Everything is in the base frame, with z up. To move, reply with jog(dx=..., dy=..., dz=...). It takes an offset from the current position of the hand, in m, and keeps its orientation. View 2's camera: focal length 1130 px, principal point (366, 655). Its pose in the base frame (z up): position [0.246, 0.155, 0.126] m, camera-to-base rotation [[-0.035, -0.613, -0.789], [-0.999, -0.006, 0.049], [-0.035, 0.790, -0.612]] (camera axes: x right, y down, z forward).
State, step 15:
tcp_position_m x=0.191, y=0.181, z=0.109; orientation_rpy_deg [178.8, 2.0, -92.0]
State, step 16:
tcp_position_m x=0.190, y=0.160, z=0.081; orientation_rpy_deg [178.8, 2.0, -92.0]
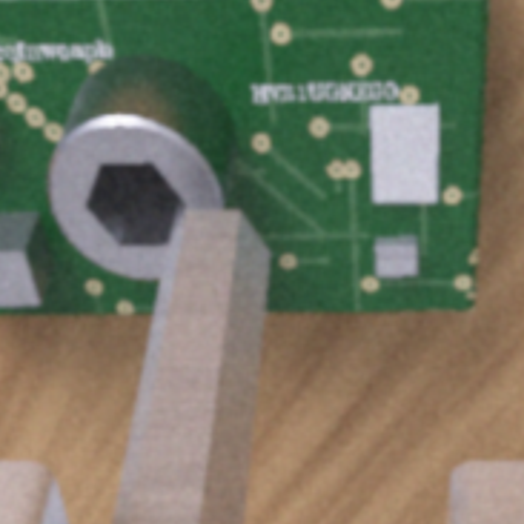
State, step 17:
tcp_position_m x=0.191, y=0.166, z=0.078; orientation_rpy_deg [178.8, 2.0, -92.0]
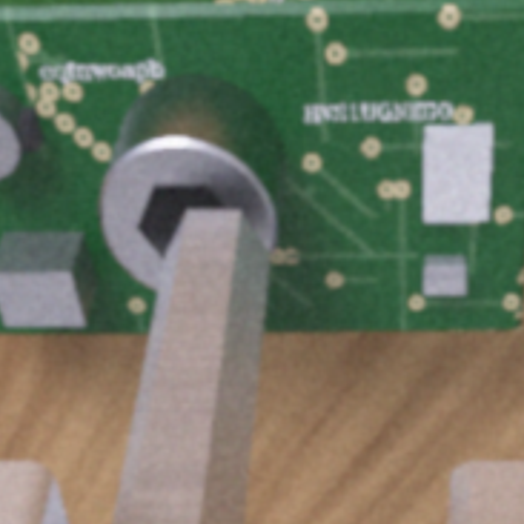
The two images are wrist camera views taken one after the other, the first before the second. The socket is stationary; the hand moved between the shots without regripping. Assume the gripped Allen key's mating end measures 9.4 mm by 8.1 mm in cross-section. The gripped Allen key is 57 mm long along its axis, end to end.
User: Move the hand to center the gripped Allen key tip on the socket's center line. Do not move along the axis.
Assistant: jog(dx=0.000, dy=0.003, dz=0.000)
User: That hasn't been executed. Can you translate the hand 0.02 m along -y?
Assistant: jog(dx=0.000, dy=-0.020, dz=0.000)
